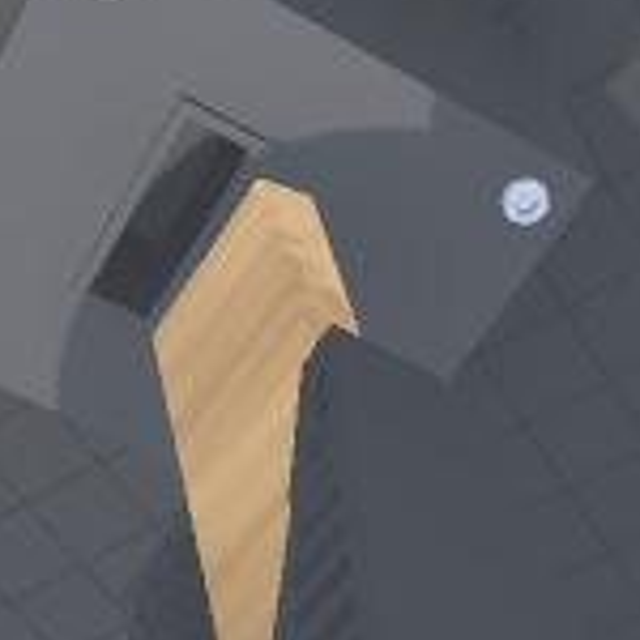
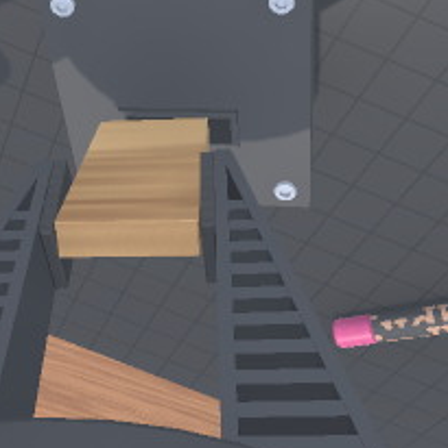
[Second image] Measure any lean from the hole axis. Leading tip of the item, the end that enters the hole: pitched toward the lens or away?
Away

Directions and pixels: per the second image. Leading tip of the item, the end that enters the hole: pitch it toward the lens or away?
Toward the lens

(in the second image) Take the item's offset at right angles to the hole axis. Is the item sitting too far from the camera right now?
No

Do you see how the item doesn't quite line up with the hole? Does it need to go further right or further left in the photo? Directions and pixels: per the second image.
It needs to go further right.
